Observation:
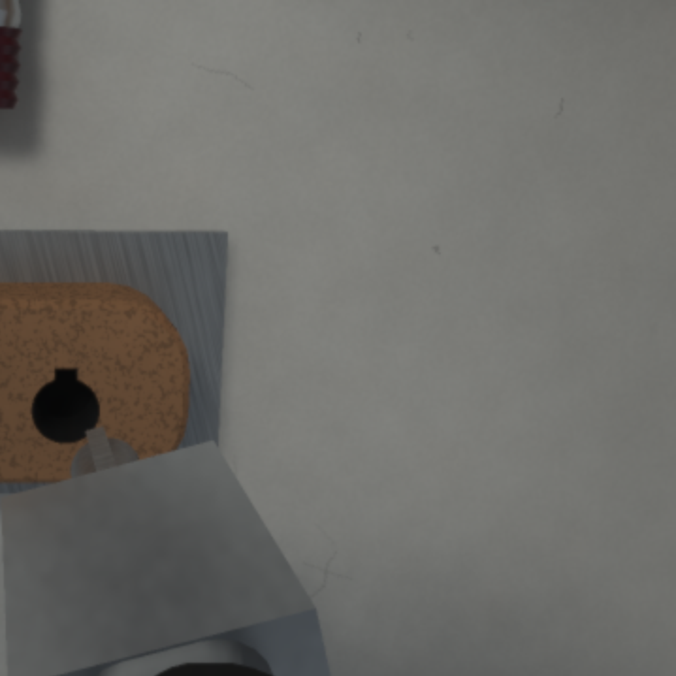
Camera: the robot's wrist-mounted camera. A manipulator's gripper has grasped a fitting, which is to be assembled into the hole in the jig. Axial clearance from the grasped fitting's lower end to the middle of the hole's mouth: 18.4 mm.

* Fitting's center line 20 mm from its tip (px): (129, 548)
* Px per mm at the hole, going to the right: 6.6
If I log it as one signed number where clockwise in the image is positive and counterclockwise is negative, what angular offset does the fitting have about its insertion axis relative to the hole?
-16°
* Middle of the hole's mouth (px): (65, 411)
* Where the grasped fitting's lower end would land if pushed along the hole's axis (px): (94, 424)
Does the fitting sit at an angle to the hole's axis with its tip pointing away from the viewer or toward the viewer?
Toward
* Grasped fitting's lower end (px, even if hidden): (105, 468)
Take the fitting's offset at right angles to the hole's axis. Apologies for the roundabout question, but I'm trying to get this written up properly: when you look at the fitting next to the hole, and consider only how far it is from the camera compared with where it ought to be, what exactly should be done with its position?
Move it closer to the camera
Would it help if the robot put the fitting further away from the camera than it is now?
No
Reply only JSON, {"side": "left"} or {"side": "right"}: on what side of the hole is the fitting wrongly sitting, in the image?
{"side": "right"}
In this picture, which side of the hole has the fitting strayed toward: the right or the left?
It has strayed toward the right.
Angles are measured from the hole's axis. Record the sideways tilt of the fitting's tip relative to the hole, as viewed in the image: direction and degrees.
Left, 2°
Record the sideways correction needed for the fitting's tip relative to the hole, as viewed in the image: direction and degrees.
Right, 2°
